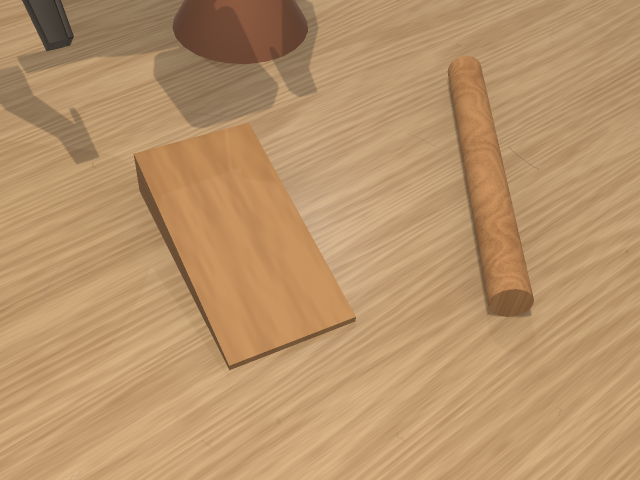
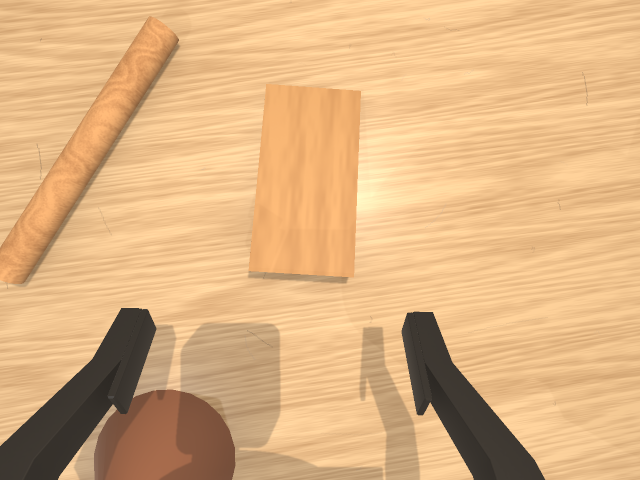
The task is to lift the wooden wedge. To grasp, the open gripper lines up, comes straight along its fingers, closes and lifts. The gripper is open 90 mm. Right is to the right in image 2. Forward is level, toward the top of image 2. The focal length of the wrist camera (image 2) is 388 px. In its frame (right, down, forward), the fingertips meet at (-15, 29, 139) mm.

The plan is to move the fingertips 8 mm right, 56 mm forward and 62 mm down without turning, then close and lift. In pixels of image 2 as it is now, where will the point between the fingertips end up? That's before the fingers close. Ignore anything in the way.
(304, 190)

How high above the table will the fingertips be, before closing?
9 mm

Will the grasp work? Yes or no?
Yes

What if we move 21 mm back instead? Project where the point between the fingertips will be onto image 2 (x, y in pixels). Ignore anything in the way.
(279, 379)

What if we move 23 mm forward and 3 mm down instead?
(280, 254)
